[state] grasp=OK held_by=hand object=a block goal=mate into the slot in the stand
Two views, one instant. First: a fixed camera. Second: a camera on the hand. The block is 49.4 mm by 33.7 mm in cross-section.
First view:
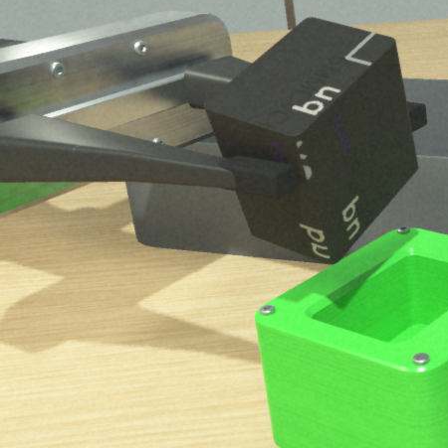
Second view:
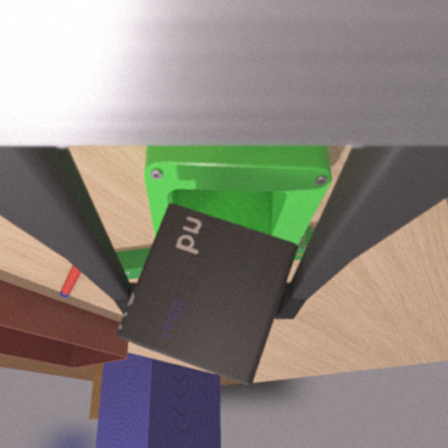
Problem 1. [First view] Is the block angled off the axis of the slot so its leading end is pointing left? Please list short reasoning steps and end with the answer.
Leading end at (337, 199)
50 mm back along its center line: (303, 73)
If it were straight, that would be at (319, 47)
The difference has a component of 16.6 px left
At about 3.45 px/mm, that's 16.6 / 3.45 = 4.8 mm
Its rear end leans asin(4.8 / 50) = 6° that way, so its leading end points right
=> no
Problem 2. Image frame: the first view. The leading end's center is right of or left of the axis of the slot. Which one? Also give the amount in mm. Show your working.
Leading end at (337, 199), slot at (405, 290)
Gap along the axis ≈ 27.5 mm
Pushed straight in, it lands at (346, 275)
Its miss has a component of 57.2 px left
Scale that way ≈ 3.11 px/mm
Offset = 57.2 / 3.11 = 18.4 mm
=> left, 18.4 mm
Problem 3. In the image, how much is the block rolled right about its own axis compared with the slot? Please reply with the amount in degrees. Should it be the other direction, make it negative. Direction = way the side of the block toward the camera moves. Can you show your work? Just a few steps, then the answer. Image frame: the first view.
Across its leading end, its midline runs from (289, 250) to (379, 152)
Matched to the slot, that would run from (286, 249) to (382, 153)
So it's rolled about 3° right
=> 3
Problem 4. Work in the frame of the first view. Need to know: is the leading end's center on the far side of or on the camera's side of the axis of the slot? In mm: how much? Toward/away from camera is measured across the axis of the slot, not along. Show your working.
The first view: leading end at (337, 199), slot at (405, 290)
The second view: leading end at (231, 241), slot at (226, 218)
Let g be the gap along the axis, d the offset away from the first view's camera, and s the offset to the right in the first view
s ≈ -18.4 mm
In the first view it looks 31.3 mm out along the axis: 0.89 g + 0.46 d + 0.02 s = 31.3
In the second view it looks 1.7 mm across the axis (right is positive): 0.8 d + 0.59 s = 1.7
Solving: g = 27.5 mm, d = 15.7 mm
=> far side, 15.7 mm
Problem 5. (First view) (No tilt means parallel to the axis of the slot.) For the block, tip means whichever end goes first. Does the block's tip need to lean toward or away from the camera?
It needs to lean toward the camera.
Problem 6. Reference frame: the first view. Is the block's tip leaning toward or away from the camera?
It's leaning away from the camera.
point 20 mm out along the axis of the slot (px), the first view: (399, 233)
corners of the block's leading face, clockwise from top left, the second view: (167, 200), (300, 244), (283, 273), (178, 238)
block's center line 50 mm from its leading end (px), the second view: (187, 359)
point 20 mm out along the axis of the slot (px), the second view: (227, 255)
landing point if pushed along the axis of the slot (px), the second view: (230, 184)
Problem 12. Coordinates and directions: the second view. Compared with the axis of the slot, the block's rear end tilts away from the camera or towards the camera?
away
